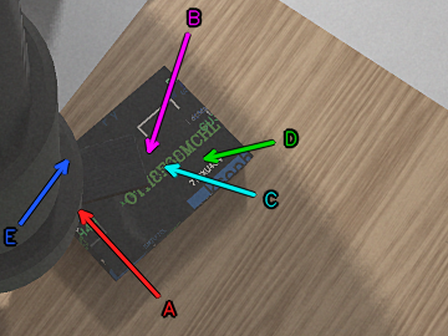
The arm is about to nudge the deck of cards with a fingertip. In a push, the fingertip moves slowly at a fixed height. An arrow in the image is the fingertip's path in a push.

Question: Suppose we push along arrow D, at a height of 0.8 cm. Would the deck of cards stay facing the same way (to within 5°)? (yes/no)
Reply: yes
